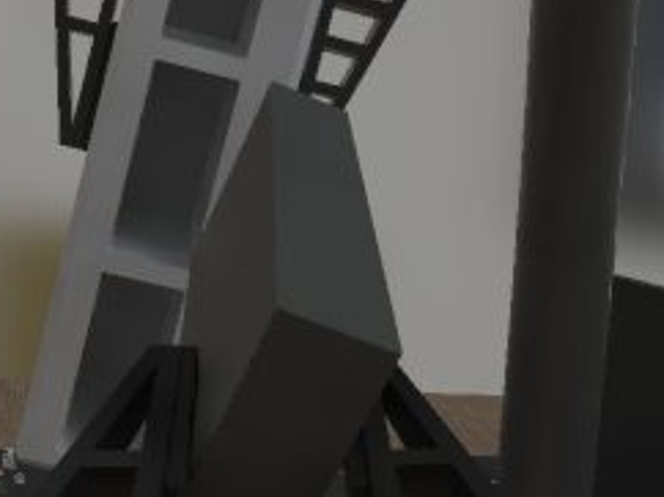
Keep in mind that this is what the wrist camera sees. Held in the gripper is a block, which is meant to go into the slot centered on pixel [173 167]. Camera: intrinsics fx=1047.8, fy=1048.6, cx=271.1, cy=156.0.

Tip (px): (267, 185)
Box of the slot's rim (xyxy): [107, 58, 241, 271]
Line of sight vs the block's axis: 23 degrees
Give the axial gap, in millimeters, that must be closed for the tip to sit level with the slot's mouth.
Hard to tell when looking along the axis: roughly 10 to 34 mm. A look from the side would settle it.
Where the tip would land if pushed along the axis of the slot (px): (260, 163)
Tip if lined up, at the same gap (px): (171, 189)
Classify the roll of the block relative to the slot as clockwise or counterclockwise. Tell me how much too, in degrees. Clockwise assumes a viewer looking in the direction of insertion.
Clockwise, 8 degrees
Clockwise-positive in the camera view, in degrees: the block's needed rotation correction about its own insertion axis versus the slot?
-8°
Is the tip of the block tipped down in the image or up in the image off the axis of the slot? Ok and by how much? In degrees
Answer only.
Up, 11 degrees
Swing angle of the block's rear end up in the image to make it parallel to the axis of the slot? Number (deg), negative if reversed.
11
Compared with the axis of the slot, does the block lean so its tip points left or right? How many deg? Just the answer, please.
Right, 4 degrees
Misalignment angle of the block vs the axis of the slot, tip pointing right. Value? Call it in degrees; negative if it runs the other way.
4
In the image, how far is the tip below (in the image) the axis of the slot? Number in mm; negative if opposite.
-0.5
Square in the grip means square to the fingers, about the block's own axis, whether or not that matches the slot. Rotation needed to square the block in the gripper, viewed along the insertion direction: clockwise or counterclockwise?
Counterclockwise
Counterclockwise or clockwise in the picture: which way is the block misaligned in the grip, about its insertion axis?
clockwise
